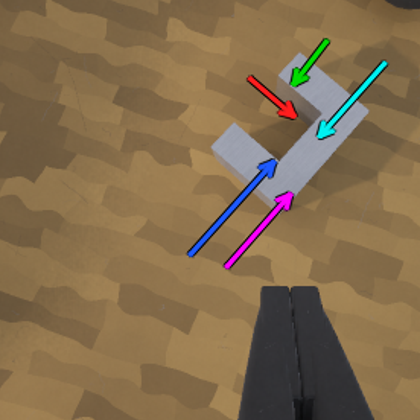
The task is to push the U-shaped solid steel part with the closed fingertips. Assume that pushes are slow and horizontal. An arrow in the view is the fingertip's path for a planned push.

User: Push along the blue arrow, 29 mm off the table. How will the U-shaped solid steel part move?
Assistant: It slides along with almost no turn.
